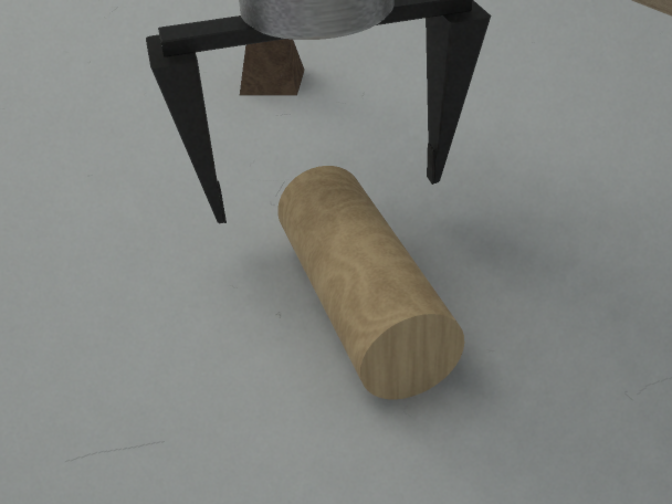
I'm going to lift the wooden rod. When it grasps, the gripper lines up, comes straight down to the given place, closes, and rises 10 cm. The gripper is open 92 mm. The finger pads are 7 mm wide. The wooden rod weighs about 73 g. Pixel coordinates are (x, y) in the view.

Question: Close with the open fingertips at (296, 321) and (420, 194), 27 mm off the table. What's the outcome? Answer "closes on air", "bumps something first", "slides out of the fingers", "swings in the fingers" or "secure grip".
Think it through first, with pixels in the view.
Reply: Way in: clear.
The fingers overlap it by 12 mm from their tips.
They meet a corner or a slope.
That's too steep for friction to hold.
Answer: slides out of the fingers
